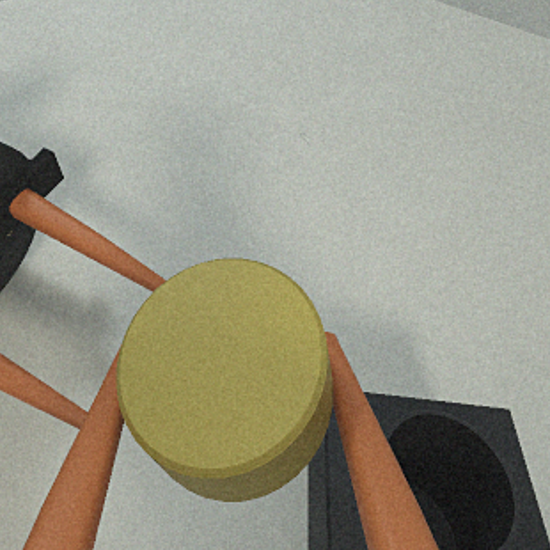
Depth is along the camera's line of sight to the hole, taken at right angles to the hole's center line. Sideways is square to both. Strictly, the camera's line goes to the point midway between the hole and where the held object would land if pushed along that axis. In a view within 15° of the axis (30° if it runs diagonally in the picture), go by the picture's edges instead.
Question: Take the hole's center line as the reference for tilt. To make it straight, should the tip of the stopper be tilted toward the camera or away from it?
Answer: The tip should be tilted 10° toward the camera.

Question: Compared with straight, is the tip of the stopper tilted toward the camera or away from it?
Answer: The tip is tilted 10° away from the camera.

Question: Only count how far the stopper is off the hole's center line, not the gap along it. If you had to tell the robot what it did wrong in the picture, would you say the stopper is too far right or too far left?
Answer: I'd say it's too far left.

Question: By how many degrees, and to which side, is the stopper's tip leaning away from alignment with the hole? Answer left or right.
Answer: 8 degrees, right

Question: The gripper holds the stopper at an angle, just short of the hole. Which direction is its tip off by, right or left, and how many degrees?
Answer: Right, 8 degrees

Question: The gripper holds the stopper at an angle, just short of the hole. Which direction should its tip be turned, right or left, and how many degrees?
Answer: Left, 8 degrees
